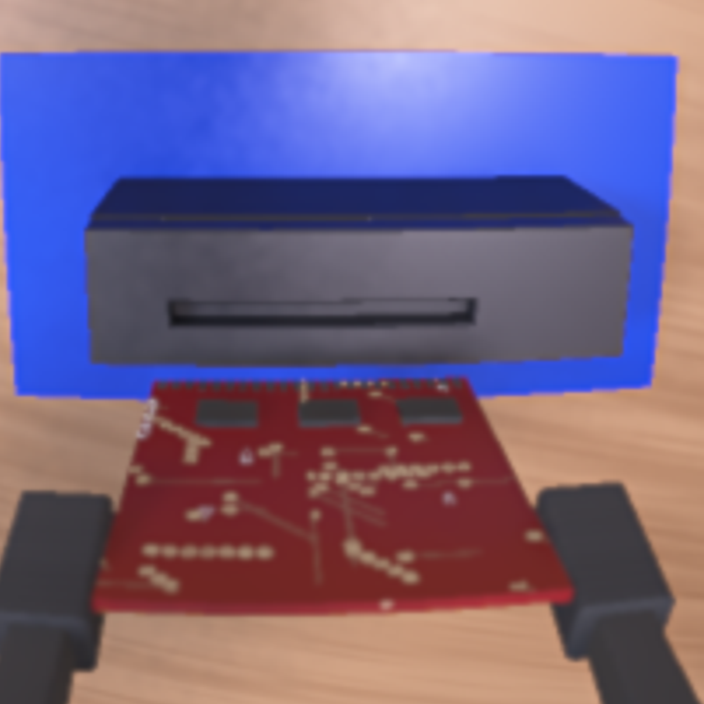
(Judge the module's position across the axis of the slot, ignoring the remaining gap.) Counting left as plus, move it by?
-3.4 mm
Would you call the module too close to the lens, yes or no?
No
